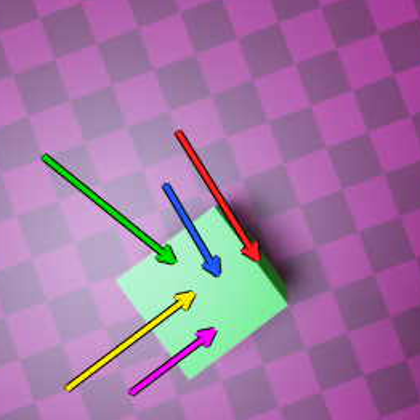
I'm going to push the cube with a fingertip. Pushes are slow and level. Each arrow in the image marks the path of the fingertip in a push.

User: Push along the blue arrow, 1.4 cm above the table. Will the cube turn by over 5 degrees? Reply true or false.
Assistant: true
